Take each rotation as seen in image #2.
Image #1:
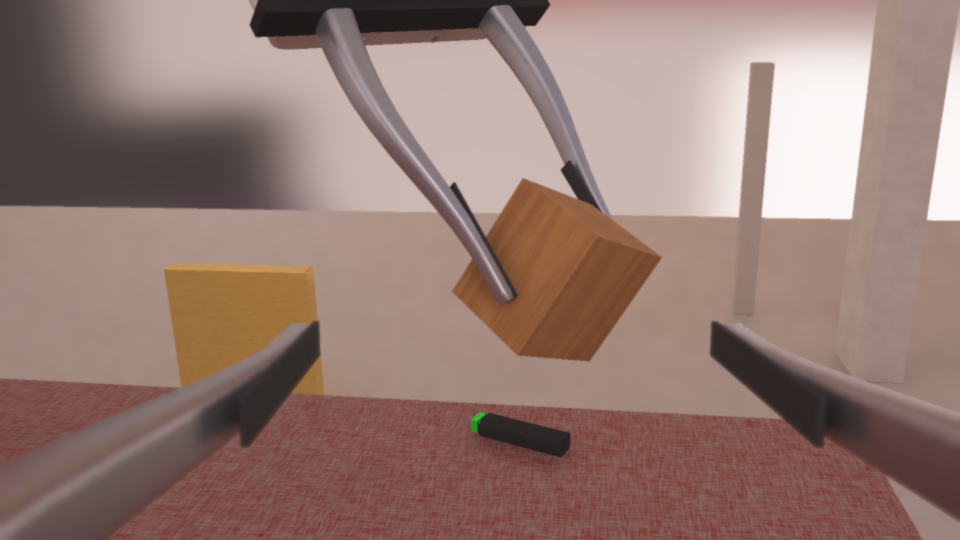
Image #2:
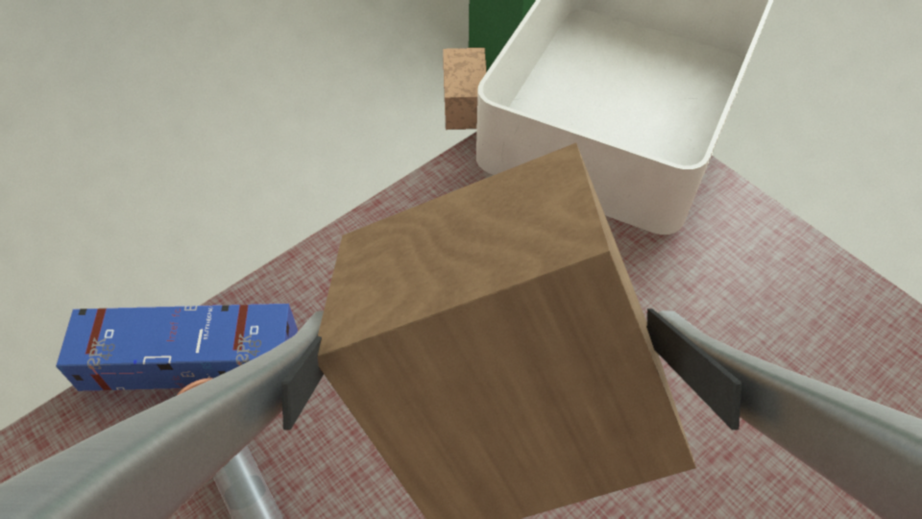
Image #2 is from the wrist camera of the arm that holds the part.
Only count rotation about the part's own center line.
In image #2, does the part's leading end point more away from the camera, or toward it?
Away
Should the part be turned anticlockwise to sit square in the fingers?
No
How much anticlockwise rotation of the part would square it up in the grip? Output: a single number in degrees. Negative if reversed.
-24
